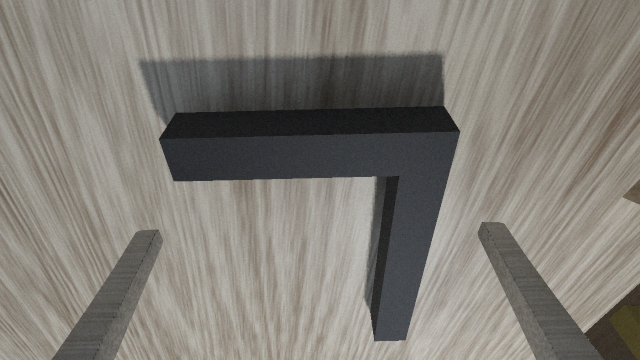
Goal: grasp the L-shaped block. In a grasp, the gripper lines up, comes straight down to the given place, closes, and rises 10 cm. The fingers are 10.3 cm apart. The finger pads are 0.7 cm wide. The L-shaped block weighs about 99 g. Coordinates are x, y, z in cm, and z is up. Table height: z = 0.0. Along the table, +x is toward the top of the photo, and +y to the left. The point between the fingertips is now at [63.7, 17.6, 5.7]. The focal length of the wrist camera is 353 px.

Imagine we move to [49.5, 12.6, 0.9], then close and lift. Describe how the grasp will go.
It's held firmly, and lifts cleanly.

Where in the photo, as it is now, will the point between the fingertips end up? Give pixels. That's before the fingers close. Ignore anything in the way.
[392, 323]

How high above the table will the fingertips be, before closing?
0.9 cm
